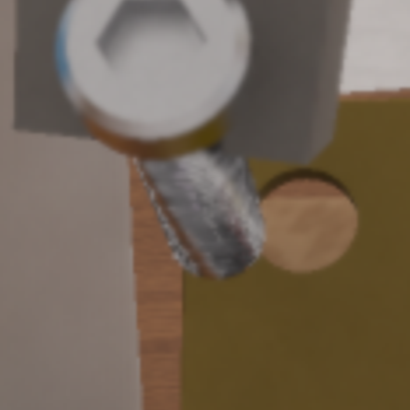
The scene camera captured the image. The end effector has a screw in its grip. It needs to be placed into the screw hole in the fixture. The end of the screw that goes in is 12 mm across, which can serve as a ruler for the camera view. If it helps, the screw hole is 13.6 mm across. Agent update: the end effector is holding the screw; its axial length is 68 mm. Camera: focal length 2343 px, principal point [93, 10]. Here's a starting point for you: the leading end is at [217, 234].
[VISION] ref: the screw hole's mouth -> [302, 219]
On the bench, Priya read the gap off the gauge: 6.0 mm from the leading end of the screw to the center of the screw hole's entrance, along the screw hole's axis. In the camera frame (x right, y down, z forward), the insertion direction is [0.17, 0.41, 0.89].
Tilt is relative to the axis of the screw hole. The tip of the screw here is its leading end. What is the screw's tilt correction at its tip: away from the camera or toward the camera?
The tip needs 4° toward the camera.

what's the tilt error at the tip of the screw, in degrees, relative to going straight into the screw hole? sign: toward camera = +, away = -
-4°

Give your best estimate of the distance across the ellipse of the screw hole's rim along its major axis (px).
109 px

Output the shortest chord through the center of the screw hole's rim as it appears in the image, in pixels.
102 px

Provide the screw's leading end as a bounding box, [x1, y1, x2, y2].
[171, 190, 264, 280]

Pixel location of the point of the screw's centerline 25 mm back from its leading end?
[196, 174]

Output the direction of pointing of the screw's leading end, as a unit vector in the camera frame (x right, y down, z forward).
[0.14, 0.36, 0.92]

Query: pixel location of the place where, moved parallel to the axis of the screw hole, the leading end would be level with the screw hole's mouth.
[223, 250]

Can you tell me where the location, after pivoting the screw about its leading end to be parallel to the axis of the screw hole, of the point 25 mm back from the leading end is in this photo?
[190, 162]

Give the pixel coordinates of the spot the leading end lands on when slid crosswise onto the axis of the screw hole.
[298, 203]
